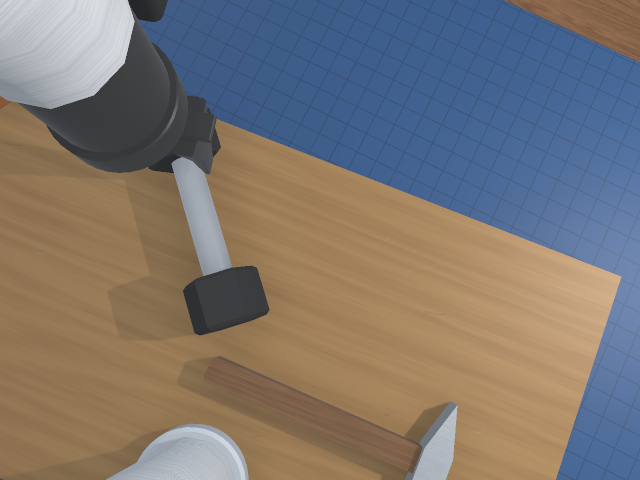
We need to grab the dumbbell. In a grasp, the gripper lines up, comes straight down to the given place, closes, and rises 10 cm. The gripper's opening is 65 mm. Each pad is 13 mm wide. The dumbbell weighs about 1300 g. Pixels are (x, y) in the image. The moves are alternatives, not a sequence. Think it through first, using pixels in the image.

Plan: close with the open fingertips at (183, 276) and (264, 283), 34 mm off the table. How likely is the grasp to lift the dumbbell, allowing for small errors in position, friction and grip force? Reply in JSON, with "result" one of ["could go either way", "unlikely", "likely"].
Way in: clear.
The fingers overlap it by 20 mm from their tips.
They meet a corner or a slope.
That's too steep for friction to hold.
Answer: {"result": "unlikely"}

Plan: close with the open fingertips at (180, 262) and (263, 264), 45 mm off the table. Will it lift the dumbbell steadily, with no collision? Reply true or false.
Way in: clear.
The fingers overlap it by 8 mm from their tips.
They only catch its edge, so the first finger pushes it aside.
Answer: false
